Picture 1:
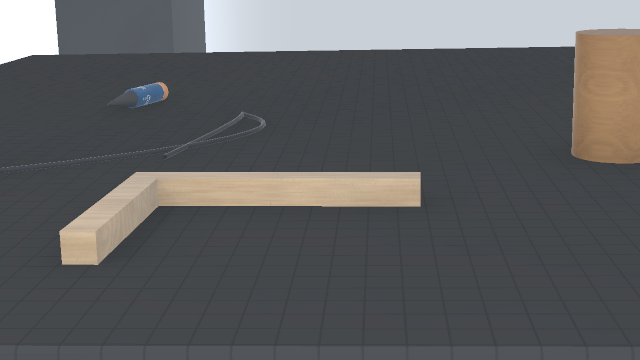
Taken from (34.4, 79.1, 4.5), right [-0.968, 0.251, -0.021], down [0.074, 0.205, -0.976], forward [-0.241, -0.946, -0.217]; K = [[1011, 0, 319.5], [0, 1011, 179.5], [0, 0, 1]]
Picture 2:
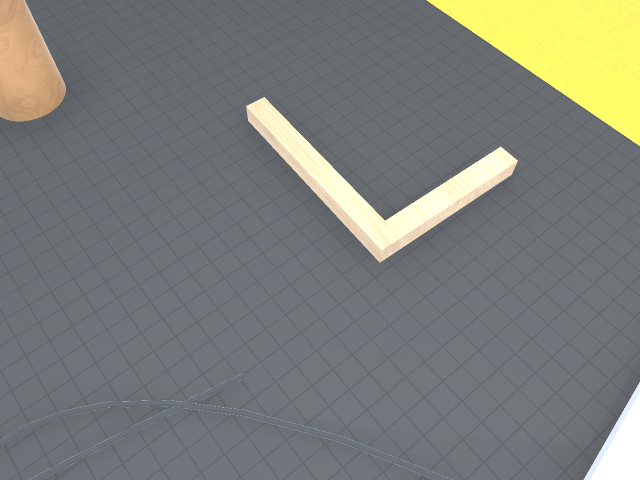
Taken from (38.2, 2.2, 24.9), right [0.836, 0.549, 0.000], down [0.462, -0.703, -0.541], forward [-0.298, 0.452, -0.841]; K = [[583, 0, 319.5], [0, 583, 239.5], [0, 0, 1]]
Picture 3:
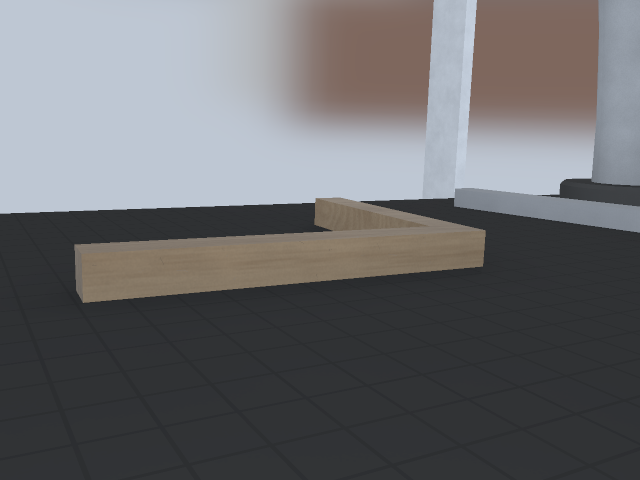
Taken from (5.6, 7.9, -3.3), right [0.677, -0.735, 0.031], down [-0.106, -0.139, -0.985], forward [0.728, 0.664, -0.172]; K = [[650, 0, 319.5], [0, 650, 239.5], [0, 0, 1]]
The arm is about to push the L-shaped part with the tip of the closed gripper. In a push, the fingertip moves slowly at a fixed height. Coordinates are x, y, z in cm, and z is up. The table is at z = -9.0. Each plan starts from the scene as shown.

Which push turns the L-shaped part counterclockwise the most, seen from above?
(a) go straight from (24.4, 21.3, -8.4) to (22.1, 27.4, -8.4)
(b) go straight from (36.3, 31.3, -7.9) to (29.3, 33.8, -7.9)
(b)

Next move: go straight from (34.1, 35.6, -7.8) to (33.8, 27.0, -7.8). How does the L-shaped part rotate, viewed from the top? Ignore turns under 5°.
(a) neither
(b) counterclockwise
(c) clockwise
c

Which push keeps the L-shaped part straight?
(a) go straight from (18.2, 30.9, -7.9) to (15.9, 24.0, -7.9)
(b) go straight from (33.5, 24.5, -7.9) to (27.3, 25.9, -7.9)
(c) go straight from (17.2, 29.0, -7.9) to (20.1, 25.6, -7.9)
(b)

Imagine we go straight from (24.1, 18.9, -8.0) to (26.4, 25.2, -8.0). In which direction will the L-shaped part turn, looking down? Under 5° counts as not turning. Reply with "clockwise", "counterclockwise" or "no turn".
no turn

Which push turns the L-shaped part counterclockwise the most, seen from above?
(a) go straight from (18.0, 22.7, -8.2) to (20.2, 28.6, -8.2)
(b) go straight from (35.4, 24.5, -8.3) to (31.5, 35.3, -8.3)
(b)

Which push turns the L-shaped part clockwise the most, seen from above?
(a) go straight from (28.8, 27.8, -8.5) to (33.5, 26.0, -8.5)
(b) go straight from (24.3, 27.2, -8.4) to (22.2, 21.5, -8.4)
(a)

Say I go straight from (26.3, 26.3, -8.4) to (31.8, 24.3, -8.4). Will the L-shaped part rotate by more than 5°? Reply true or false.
false

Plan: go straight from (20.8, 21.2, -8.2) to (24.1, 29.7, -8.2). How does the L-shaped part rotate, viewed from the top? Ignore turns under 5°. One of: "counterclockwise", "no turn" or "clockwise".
clockwise

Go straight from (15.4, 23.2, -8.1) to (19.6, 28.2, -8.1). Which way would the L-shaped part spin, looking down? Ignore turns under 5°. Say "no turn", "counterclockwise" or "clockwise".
clockwise
